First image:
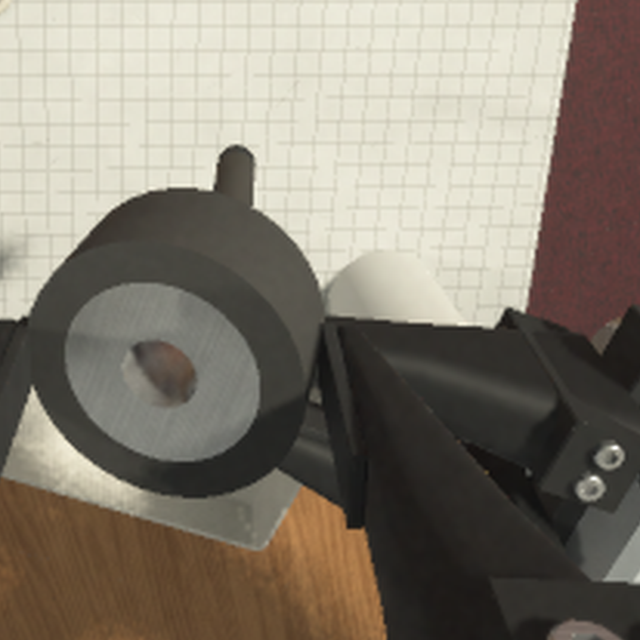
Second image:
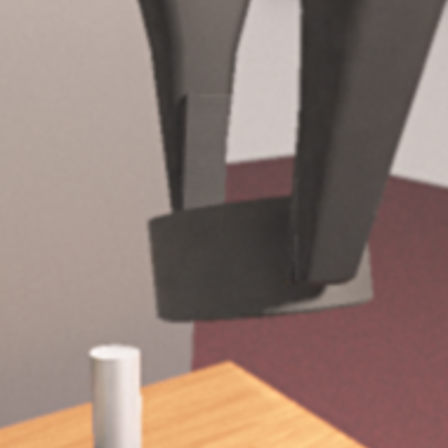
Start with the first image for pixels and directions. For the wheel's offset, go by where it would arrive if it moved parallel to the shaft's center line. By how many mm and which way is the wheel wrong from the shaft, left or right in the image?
4.5 mm left
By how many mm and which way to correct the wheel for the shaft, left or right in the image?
4.5 mm right
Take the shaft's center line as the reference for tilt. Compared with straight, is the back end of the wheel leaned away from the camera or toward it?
Away from the camera
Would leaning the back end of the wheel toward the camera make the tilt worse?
No
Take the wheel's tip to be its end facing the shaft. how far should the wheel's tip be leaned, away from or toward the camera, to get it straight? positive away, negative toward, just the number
+3°
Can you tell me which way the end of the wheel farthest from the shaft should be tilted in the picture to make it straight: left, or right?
Right
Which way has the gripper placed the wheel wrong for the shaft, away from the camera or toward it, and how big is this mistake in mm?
Toward the camera, 32.7 mm.
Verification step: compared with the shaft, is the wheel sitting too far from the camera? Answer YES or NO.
NO
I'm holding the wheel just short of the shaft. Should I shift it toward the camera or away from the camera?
I should shift it away from the camera.
